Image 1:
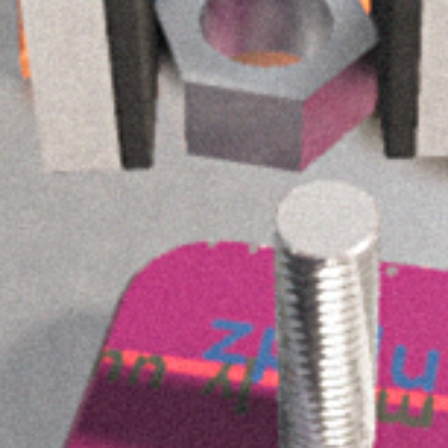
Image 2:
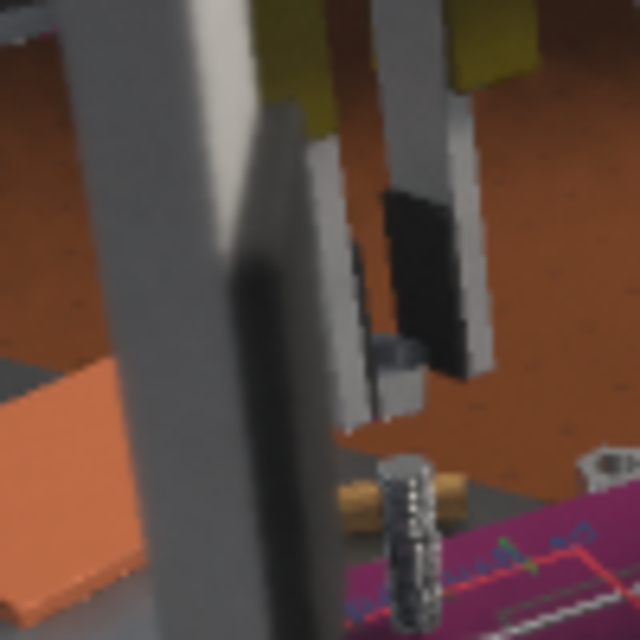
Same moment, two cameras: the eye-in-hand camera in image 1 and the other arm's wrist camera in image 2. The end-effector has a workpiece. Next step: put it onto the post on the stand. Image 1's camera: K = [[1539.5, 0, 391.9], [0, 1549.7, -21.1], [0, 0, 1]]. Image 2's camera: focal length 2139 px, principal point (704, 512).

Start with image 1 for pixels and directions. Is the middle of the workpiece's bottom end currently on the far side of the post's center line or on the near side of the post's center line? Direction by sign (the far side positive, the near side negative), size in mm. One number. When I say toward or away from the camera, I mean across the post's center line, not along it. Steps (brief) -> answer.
Image 1: leading end at (264, 95), post at (326, 217)
Image 2: leading end at (379, 397), post at (404, 466)
Let g be the gap along the axis, d the offset away from image 1's camera, and s the offset to the right in image 1
s ≈ -4.2 mm
In image 1 it looks 7.9 mm out along the axis: 0.68 g + 0.73 d + 0.02 s = 7.9
In image 2 it looks -2.6 mm across the axis (right is positive): -0.58 d + 0.81 s = -2.6
Solving: g = 13.2 mm, d = -1.4 mm
Answer: -1.4
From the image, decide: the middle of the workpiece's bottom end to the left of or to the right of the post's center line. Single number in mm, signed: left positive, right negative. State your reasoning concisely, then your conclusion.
Leading end at (264, 95), post at (326, 217)
Gap along the axis ≈ 13.3 mm
Pushed straight on, it lands at (269, 233)
Its miss has a component of 57.8 px left
Scale that way ≈ 13.89 px/mm
Offset = 57.8 / 13.89 = 4.2 mm
Answer: 4.2
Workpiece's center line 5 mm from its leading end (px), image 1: (266, 40)
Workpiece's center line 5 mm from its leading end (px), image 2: (379, 365)
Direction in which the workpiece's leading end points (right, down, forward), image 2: [-0.06, 0.86, 0.50]
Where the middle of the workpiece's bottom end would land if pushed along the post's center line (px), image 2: (387, 479)
